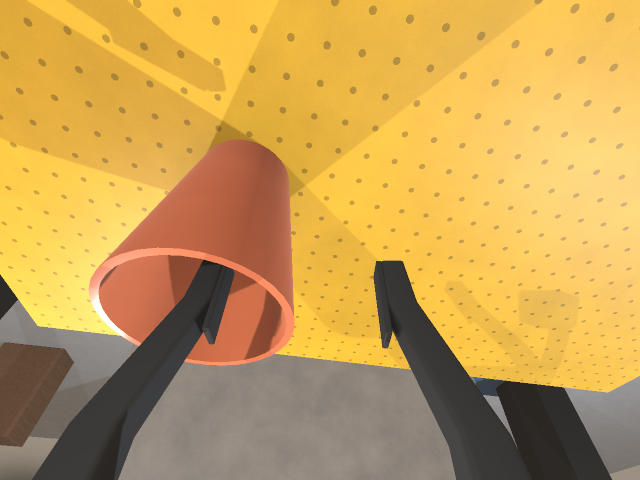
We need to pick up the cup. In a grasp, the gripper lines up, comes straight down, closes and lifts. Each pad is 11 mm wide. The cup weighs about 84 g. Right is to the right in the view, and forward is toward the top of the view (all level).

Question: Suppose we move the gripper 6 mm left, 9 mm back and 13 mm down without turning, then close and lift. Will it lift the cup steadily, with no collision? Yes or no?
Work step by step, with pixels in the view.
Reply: Open fingertips: [230, 259] and [358, 261]
Their height above the table: 75 mm
Way in: clear.
The fingers overlap it by 34 mm from their tips.
Width at the pads: 8 mm
Once gripped, the pads press on it about 5° from head-on.
Weight: about 84 g
Center of mass: [227, 231], 38 mm horizontally from the middle of where it's gripped
The pads can hold that.
Answer: Yes
